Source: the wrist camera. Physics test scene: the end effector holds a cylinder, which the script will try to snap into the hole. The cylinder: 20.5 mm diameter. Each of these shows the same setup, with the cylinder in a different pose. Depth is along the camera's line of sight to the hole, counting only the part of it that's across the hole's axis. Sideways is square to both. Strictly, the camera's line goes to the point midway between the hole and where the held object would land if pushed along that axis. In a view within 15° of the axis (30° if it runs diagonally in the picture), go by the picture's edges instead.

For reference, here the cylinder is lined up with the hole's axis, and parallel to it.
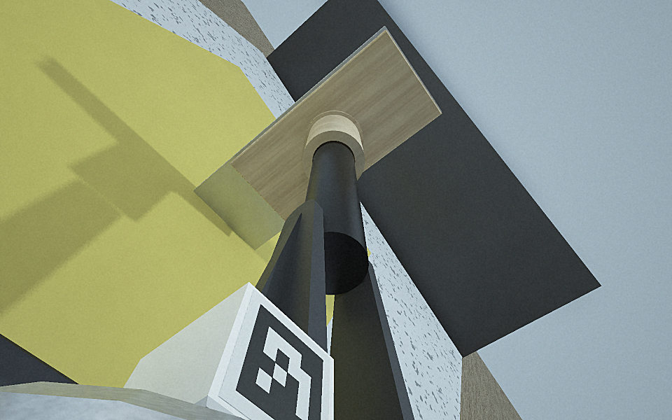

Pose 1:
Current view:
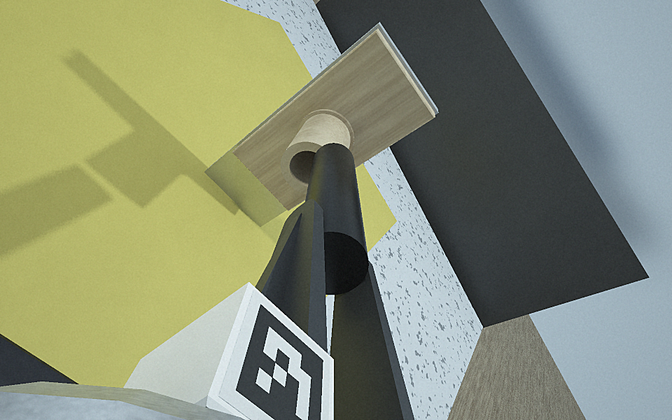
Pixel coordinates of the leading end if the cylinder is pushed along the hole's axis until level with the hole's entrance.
(335, 158)

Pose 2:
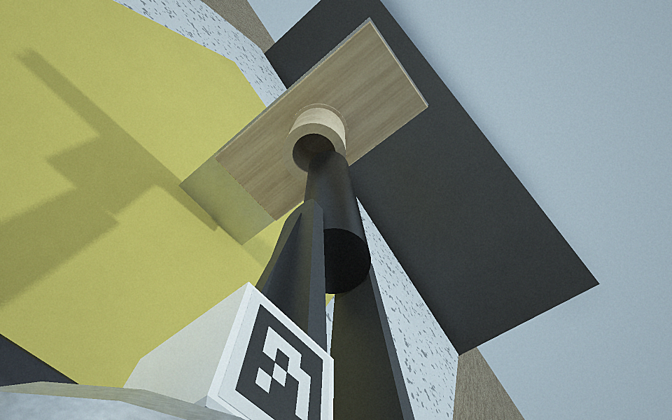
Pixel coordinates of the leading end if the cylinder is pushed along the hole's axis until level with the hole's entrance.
(328, 170)

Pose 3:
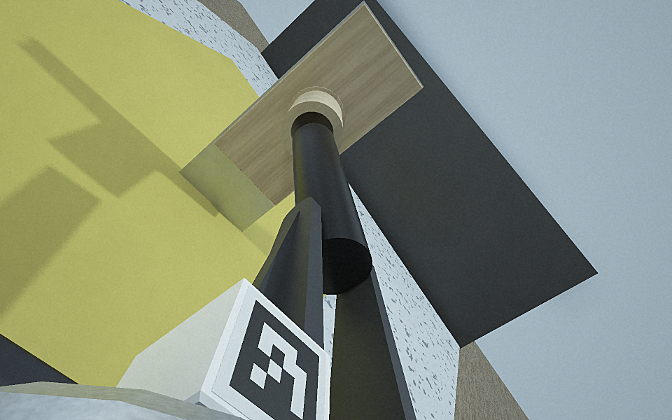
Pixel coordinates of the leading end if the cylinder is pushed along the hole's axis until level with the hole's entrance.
(314, 138)
